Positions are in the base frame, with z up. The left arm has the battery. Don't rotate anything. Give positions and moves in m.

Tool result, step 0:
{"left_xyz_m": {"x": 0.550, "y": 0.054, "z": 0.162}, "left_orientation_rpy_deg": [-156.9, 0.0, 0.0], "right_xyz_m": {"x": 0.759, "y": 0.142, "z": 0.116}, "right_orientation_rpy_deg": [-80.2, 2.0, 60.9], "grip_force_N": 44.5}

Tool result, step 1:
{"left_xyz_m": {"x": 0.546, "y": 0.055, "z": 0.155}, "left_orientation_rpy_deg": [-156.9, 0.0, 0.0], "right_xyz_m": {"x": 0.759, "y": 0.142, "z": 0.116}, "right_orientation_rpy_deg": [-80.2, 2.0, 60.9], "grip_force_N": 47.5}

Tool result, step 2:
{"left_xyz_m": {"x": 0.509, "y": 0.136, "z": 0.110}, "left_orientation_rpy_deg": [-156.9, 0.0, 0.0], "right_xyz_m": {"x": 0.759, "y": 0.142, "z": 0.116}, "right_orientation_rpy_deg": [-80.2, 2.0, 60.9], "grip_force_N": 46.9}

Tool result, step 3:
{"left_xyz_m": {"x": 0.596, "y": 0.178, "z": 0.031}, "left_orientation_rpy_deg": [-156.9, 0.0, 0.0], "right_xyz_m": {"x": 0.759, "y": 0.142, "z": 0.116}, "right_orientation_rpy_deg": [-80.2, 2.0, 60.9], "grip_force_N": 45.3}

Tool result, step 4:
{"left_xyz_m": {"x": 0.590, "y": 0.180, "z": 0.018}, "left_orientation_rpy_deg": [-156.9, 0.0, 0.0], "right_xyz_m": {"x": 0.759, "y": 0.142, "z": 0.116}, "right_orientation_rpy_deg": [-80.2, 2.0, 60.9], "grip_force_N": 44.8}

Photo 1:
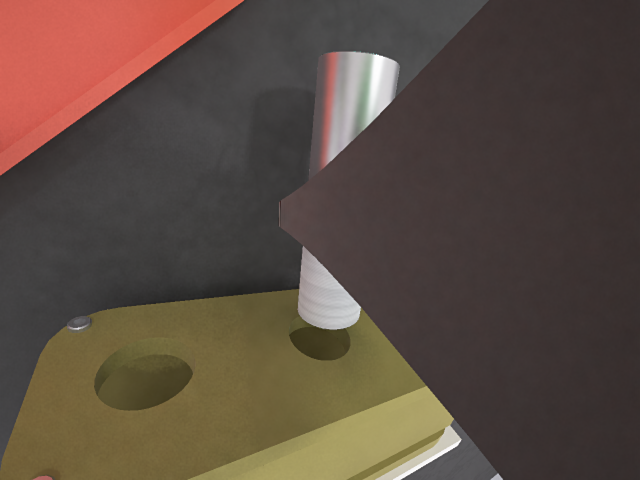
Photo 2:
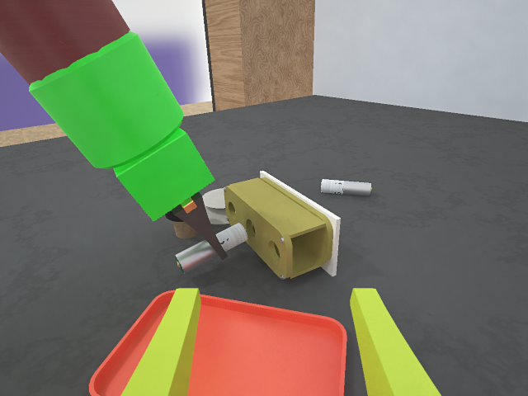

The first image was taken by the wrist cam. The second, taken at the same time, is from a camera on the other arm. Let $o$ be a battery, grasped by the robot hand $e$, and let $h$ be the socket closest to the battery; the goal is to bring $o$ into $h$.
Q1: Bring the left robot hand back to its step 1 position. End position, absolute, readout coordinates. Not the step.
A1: {"x": 0.546, "y": 0.055, "z": 0.155}

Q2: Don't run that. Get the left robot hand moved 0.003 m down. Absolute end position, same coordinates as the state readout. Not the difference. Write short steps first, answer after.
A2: Now at {"x": 0.590, "y": 0.180, "z": 0.018}
Move by {"x": 0.000, "y": 0.000, "z": -0.003}
x: 0.590 + 0.000 = 0.590
y: 0.180 + 0.000 = 0.180
z: 0.018 - 0.003 = 0.015
=> {"x": 0.590, "y": 0.180, "z": 0.015}
